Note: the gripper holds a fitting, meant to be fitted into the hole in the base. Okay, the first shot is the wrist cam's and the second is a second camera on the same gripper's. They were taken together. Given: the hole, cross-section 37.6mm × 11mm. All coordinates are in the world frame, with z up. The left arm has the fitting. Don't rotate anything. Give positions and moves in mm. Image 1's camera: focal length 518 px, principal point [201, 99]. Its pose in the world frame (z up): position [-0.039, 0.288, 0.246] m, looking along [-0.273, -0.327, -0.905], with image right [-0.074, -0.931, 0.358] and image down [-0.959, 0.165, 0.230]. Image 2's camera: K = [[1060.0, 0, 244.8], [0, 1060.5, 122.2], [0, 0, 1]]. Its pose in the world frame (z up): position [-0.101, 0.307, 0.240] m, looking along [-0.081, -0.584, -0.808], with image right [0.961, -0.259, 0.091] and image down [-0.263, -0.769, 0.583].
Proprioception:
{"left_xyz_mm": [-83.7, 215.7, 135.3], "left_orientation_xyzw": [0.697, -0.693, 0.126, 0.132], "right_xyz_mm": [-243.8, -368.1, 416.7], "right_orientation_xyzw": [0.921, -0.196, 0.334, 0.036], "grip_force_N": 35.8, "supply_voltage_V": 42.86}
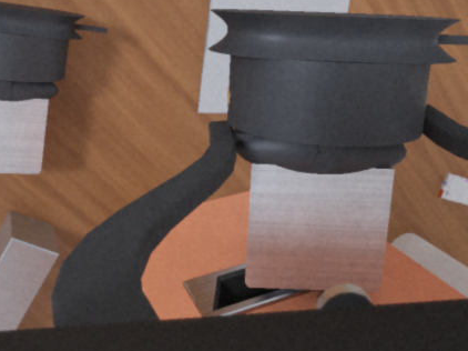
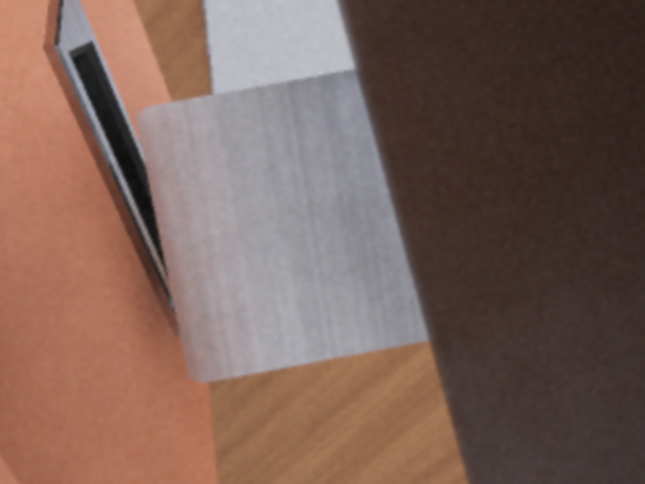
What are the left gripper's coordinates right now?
[-83.7, 215.7, 135.3]
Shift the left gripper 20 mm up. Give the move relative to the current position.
[0.0, 0.0, 20.0]
